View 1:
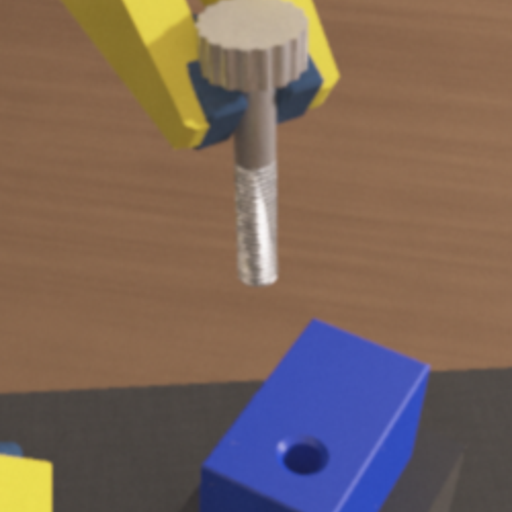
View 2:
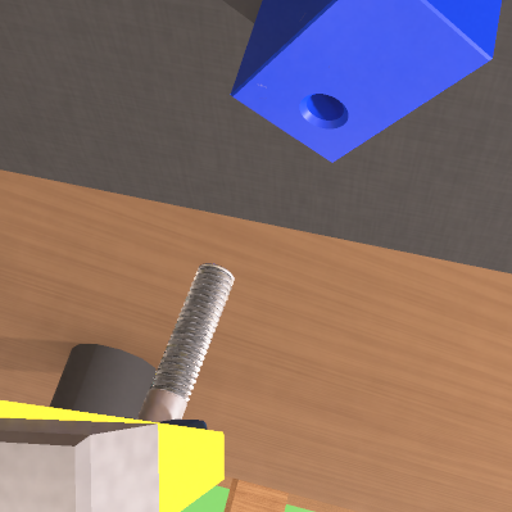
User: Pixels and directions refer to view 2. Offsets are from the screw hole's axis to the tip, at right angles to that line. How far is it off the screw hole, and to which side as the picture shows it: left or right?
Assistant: 9.7 mm to the left

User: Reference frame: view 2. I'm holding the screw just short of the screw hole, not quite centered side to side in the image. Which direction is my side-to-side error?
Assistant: Leftward.

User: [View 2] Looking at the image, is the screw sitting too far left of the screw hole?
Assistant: Yes

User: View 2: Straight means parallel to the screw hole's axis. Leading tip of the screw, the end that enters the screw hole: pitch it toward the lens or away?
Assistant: Toward the lens

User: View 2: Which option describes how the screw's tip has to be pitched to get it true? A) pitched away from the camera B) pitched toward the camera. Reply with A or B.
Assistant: B

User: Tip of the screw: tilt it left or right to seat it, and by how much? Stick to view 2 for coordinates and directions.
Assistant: Left by 4°

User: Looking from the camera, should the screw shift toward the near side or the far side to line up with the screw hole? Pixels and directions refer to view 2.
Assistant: Far side

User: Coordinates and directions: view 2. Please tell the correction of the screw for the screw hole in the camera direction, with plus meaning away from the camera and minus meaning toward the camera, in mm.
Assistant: +2.4 mm

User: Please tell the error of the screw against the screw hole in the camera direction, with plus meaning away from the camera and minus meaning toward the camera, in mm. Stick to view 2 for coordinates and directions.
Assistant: -2.4 mm
